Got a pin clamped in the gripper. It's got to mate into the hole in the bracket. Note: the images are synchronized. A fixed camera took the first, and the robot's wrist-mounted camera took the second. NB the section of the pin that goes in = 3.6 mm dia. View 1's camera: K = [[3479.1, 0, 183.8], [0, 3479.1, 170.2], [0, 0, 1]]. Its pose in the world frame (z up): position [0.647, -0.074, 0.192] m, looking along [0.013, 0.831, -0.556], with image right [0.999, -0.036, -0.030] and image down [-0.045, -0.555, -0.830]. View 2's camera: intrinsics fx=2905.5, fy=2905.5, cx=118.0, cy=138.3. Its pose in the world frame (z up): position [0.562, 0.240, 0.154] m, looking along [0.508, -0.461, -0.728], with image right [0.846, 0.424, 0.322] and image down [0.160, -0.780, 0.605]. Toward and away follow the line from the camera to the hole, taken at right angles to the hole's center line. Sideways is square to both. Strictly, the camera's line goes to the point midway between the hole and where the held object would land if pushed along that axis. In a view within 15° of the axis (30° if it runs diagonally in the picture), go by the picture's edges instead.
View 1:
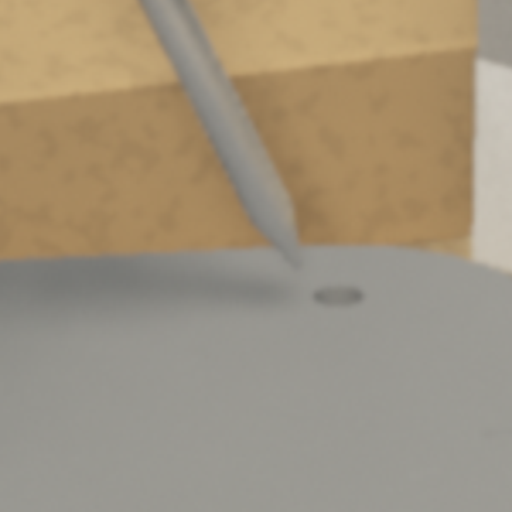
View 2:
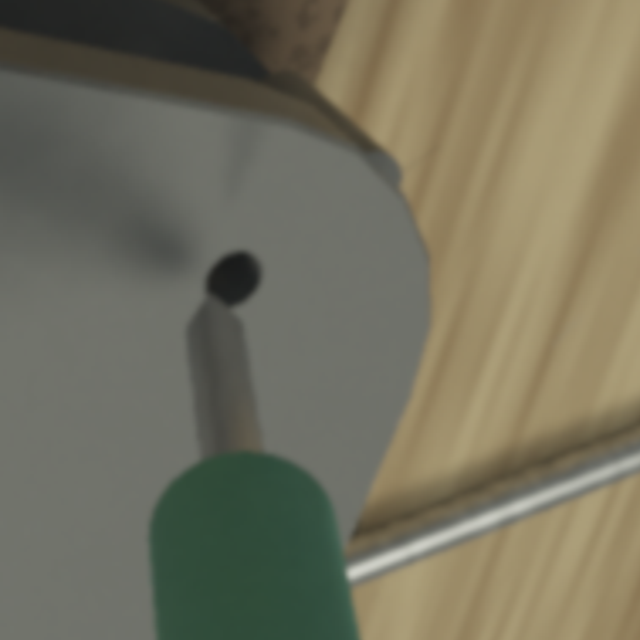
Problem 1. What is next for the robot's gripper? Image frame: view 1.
Tilt the pin's tail end 22.9° right and 3.6° away from the camera, pivoting on its leading end. Move the pin 3.1 mm right. Then push it straight in.
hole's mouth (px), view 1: [338, 295]
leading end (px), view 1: [299, 267]
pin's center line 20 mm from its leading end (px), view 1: [193, 58]
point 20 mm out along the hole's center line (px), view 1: [333, 61]
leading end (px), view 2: [210, 297]
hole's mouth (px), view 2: [233, 279]
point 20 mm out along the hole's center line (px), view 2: [386, 441]
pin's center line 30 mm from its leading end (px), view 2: [243, 535]
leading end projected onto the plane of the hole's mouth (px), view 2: [191, 276]
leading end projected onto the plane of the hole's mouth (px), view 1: [299, 299]
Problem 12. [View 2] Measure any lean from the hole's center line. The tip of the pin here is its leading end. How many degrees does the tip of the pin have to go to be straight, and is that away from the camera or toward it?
19.0°, toward the camera
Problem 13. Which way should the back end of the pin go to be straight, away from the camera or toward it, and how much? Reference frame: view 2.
Away from the camera, 19.0 degrees.
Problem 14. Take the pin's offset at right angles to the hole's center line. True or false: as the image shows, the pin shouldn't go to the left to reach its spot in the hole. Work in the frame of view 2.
True
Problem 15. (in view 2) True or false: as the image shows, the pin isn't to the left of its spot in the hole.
False
